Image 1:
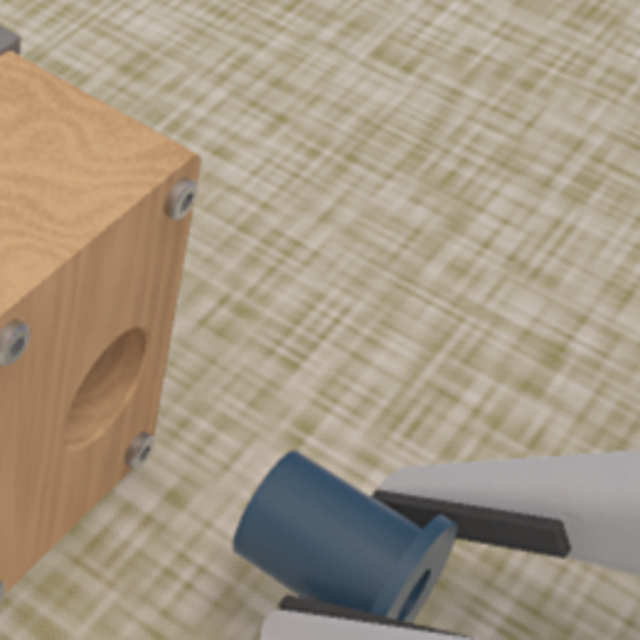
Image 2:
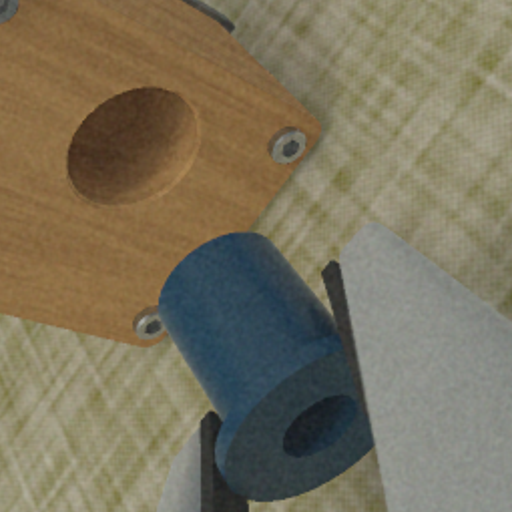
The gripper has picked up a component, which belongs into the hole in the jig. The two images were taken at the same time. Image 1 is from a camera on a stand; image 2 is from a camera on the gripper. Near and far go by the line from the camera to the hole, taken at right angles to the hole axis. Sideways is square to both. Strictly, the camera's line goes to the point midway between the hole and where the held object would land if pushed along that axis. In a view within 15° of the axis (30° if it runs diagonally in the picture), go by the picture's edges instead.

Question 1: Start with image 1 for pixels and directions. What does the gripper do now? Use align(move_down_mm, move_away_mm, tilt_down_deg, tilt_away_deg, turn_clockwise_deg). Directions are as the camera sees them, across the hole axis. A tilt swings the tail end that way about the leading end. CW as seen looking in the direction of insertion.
align(-1.0, 0.8, 0, 0, 0)
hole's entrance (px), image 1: (108, 388)
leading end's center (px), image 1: (266, 501)
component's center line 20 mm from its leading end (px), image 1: (397, 587)
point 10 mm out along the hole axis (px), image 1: (164, 425)
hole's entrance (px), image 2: (135, 150)
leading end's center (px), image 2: (220, 286)
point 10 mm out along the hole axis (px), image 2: (164, 191)
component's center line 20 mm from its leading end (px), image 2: (308, 410)
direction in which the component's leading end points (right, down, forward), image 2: [-0.44, -0.54, 0.72]
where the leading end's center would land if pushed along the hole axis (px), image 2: (129, 157)
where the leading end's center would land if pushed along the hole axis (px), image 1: (102, 393)

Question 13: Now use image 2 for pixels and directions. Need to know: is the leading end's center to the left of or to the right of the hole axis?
left

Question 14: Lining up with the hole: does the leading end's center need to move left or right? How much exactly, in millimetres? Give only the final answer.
right, 1.2 mm

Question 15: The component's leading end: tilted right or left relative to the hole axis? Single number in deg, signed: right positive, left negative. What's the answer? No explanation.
0
